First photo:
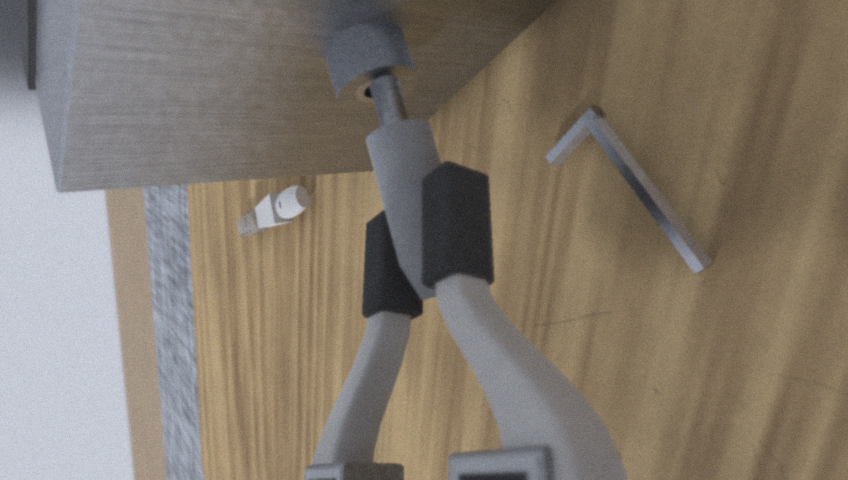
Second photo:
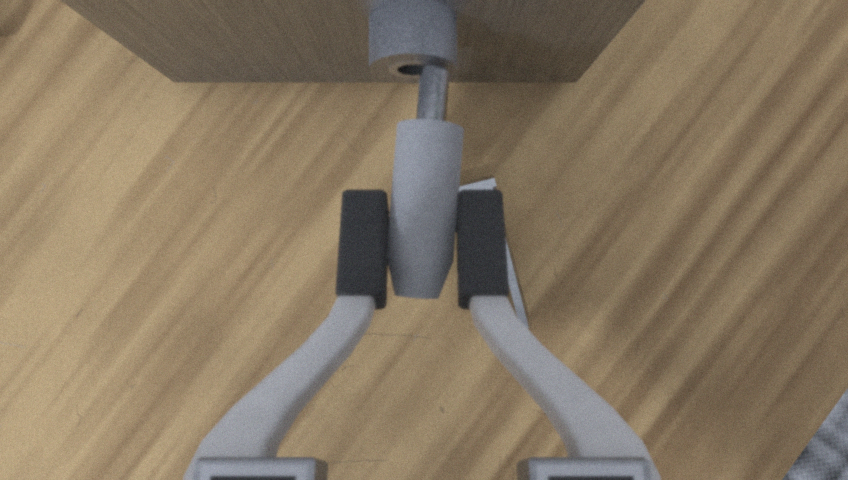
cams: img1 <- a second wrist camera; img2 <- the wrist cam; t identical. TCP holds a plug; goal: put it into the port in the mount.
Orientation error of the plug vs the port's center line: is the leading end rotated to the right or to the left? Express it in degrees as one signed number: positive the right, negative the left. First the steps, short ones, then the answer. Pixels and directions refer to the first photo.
Leading end at (382, 78)
20 mm back along its center line: (410, 178)
If it were straight, that would be at (415, 175)
The difference has a component of 5.5 px to the left
At about 5.49 px/mm, that's 5.5 / 5.49 = 1.0 mm
Its rear end leans asin(1.0 / 20) = 3° that way, so its leading end points to the right
Answer: 3

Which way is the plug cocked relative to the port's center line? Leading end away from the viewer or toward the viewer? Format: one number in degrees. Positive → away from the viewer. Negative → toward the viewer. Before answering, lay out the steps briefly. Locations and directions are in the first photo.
If it were straight, the plug would be seen about 62° from end-on
It's seen about 66° from end-on
Its rear end leans 66 - 62 = 4° away from the viewer, so its leading end points toward the viewer
Answer: -4

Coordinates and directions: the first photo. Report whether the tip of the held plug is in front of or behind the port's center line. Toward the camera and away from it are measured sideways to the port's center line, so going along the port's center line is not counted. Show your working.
The first photo: leading end at (382, 78), port at (378, 89)
The second photo: leading end at (435, 68), port at (412, 69)
Let g be the gap along the axis, d the offset away from the first photo's camera, and s the offset to the right in the first photo
s ≈ 1.4 mm
In the first photo it looks -1.6 mm out along the axis: 0.89 g + 0.45 d = -1.6
In the second photo it looks 4.1 mm across the axis (right is positive): -0.76 d + 0.65 s = 4.1
Solving: g = 0.3 mm, d = -4.2 mm
Answer: in front
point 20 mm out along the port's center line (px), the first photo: (409, 182)
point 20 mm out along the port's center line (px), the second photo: (412, 176)
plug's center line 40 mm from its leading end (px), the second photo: (417, 286)
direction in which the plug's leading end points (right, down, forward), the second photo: [0.08, -1.00, 0.04]
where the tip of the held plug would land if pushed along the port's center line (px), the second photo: (435, 66)
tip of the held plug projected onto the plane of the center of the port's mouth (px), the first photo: (381, 77)

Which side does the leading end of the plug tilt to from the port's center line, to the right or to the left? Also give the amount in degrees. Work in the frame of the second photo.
right, 5°
